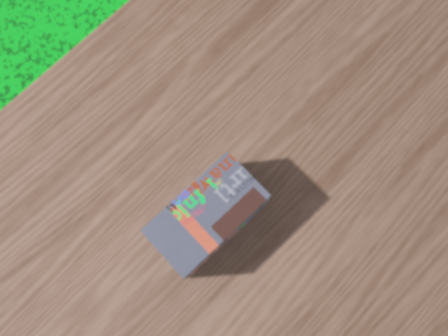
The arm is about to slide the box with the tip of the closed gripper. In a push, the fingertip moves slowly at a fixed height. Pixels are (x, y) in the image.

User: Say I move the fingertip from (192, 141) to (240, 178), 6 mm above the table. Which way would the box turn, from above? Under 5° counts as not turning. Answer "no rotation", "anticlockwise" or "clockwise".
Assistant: clockwise

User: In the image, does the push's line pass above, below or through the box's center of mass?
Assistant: Above it

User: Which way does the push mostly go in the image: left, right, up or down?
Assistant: right
